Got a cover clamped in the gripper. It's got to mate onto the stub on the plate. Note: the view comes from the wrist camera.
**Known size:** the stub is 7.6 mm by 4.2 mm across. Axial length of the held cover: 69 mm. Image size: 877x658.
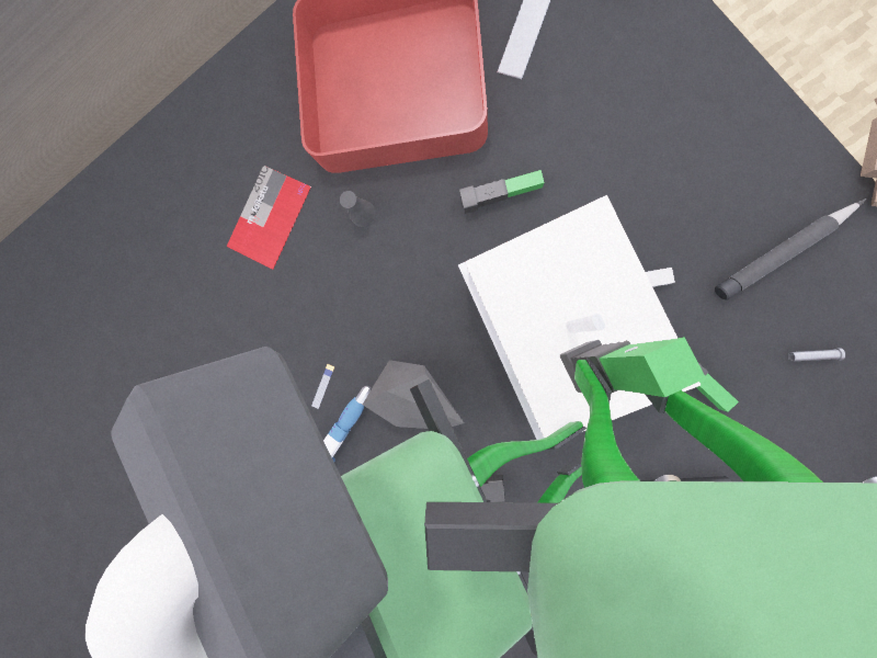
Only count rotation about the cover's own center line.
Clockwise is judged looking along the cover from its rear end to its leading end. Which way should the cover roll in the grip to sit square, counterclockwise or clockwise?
Clockwise
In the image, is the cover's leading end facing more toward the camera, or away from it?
Away
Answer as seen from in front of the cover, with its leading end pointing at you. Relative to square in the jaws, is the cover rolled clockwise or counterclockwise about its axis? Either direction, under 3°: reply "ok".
Clockwise
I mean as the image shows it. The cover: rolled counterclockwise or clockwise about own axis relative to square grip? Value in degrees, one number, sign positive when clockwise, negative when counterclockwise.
-24
